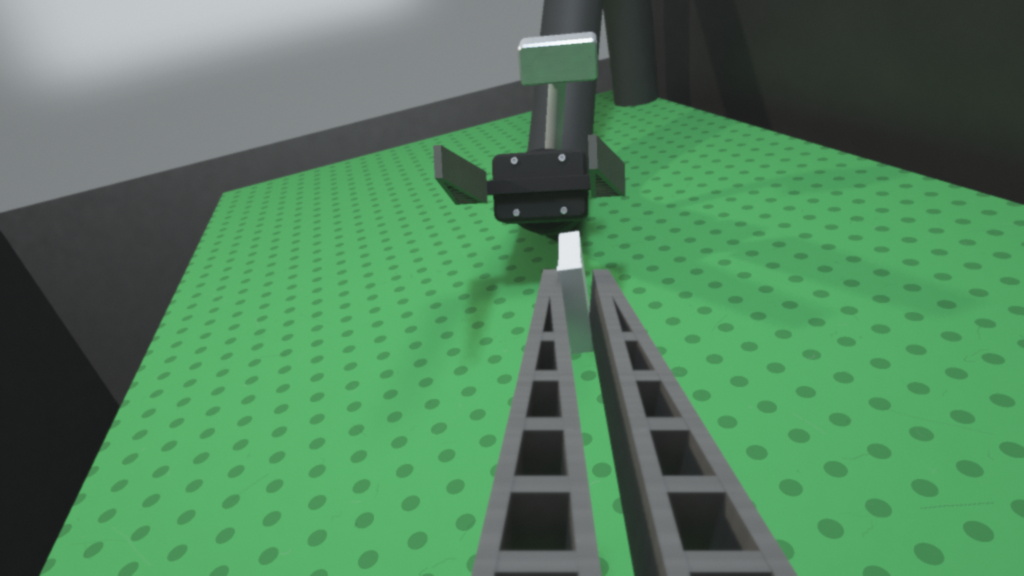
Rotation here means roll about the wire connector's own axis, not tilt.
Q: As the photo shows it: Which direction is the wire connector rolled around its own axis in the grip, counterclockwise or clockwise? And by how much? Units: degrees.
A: Counterclockwise, 10.7°

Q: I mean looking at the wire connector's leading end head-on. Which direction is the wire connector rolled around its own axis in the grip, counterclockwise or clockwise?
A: Clockwise

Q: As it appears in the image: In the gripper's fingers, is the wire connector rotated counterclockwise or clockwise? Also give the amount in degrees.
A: Counterclockwise, 10.7°

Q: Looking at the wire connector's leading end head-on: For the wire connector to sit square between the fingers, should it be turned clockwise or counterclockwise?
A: Counterclockwise
